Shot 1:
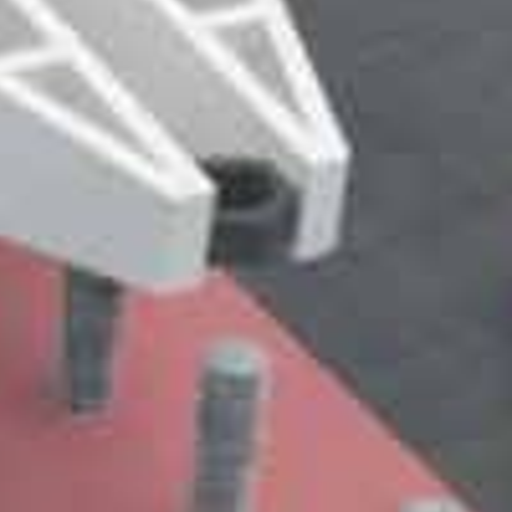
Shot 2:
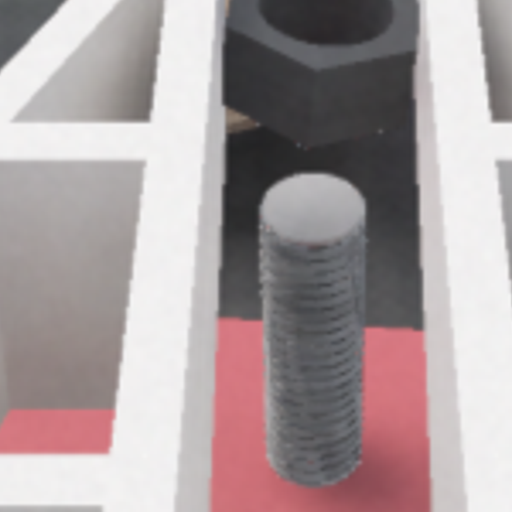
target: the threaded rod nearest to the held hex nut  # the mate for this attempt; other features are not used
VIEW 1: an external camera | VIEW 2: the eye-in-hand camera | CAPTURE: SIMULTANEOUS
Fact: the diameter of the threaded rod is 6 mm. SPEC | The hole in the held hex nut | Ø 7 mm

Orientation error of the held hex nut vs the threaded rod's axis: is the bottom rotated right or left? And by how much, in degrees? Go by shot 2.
6° left
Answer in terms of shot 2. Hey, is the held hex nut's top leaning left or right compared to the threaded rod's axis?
Right
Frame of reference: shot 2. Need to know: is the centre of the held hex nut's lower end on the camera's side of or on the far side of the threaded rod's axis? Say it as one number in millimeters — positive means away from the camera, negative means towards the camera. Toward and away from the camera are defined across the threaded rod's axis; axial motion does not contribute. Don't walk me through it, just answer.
-2.4
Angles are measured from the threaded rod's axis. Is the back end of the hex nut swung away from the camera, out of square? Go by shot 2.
Yes
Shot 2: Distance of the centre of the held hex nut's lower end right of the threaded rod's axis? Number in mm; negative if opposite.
+0.1
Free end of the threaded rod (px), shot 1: (236, 354)
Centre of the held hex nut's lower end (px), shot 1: (232, 237)
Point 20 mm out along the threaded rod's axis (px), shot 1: (260, 152)
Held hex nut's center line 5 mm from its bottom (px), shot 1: (234, 189)
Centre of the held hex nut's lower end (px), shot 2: (315, 86)
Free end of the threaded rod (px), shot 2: (313, 206)
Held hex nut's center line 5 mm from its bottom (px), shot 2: (325, 7)
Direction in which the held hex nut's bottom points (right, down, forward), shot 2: [-0.10, 0.79, 0.60]
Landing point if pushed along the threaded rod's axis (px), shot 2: (315, 236)
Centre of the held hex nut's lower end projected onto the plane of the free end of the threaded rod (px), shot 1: (219, 341)
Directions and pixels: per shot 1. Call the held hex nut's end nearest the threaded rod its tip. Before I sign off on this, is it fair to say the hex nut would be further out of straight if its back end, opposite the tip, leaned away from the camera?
No
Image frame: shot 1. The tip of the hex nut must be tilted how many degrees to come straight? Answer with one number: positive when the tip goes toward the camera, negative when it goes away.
+6°
